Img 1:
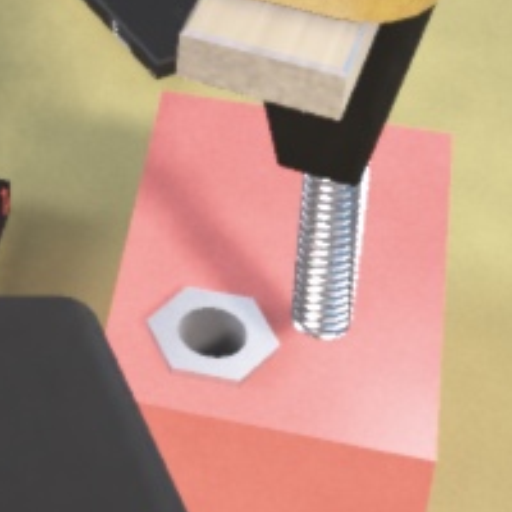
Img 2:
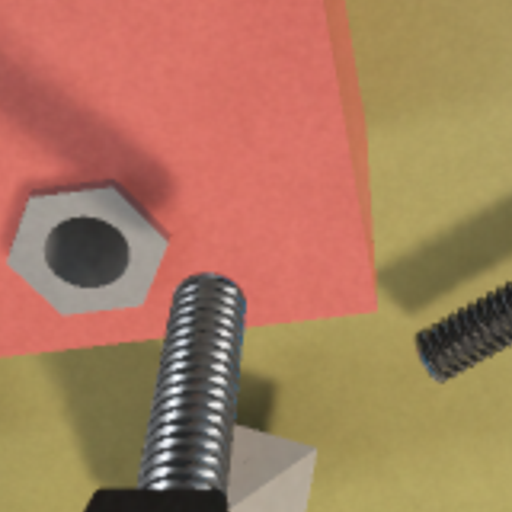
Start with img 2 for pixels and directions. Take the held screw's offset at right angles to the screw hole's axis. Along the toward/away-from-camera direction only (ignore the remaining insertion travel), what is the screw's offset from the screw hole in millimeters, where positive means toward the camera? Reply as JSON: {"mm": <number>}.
{"mm": 3.1}
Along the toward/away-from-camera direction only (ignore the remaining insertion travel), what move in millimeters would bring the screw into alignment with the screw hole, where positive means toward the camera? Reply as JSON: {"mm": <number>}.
{"mm": -3.1}
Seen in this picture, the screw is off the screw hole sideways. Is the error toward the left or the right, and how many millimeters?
Toward the right, 13.7 mm
